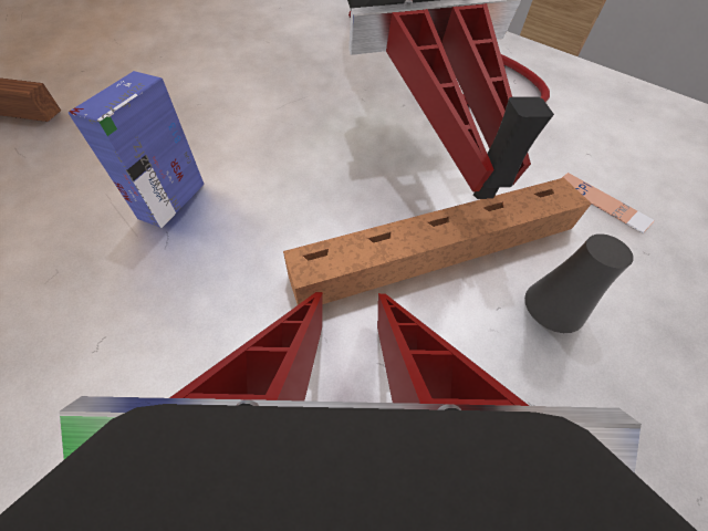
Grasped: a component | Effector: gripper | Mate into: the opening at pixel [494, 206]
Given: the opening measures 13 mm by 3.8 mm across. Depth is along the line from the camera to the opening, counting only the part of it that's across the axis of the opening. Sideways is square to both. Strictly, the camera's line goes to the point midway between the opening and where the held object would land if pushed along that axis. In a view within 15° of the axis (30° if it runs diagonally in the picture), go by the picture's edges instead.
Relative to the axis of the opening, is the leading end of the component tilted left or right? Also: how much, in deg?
left, 3°
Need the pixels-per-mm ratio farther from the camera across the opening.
1.2
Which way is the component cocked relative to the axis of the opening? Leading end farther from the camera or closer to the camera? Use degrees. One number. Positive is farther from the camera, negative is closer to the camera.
1
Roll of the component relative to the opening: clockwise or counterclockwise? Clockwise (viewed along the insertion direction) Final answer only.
clockwise
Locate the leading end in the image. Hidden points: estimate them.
[484, 196]
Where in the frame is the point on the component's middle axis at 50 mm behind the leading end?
[530, 107]
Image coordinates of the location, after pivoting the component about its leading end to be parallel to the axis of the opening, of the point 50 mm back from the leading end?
[524, 104]
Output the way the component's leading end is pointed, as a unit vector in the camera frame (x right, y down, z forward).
[-0.06, 0.57, 0.82]
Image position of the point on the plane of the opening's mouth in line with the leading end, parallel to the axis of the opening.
[476, 213]
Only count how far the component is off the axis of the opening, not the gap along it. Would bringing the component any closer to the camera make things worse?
Yes
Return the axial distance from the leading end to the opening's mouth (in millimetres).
12 mm
